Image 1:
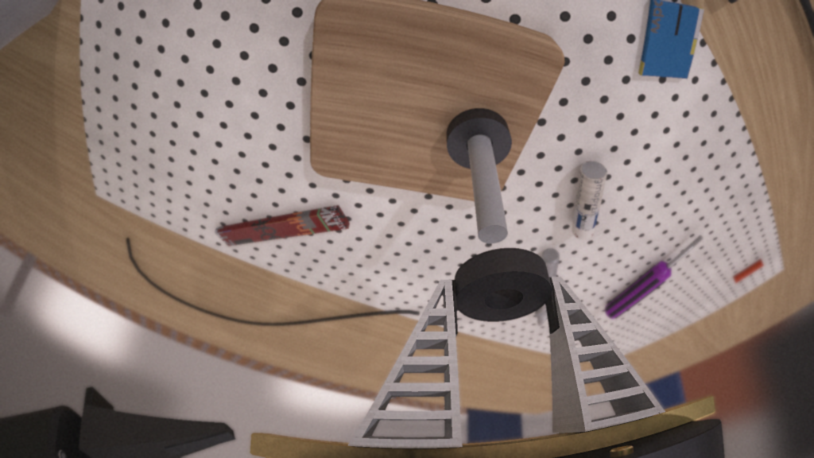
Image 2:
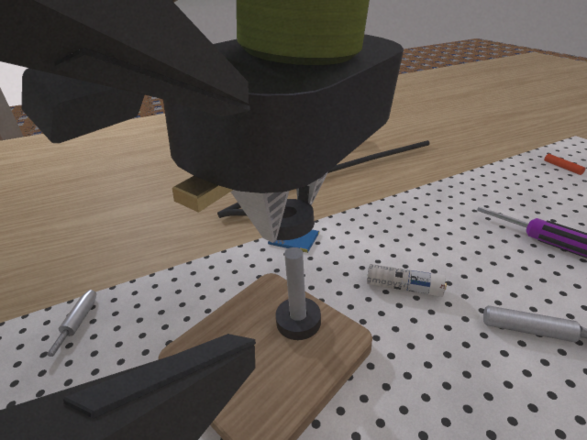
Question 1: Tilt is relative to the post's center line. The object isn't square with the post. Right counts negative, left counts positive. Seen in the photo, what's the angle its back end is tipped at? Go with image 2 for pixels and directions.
3°
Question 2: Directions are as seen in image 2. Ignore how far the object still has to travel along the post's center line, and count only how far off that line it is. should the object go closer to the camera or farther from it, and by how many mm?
closer to the camera, 1.5 mm
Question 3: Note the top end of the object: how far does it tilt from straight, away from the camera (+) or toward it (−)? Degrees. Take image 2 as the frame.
2°
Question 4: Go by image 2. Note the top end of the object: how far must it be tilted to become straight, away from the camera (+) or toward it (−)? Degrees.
-2°
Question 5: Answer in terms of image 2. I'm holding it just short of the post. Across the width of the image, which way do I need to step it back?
To the right.
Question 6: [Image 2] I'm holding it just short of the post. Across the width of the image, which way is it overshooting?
To the left.
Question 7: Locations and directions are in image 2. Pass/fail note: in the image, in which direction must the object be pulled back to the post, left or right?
Right
